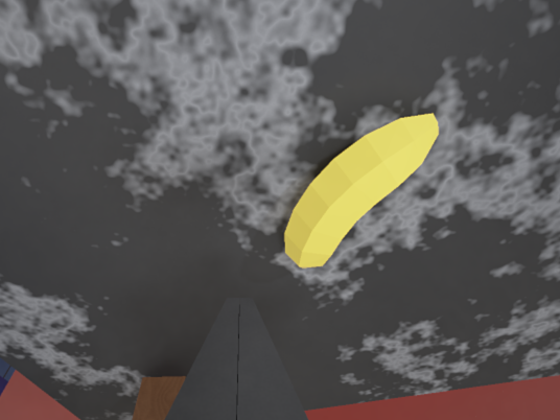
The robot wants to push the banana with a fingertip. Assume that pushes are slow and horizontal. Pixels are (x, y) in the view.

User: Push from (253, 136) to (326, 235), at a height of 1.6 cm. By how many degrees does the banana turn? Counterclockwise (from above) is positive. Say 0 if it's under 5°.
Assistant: 33

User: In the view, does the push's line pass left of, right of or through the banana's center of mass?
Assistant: Left of it

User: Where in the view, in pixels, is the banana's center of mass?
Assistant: (342, 199)

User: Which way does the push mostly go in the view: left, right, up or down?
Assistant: down
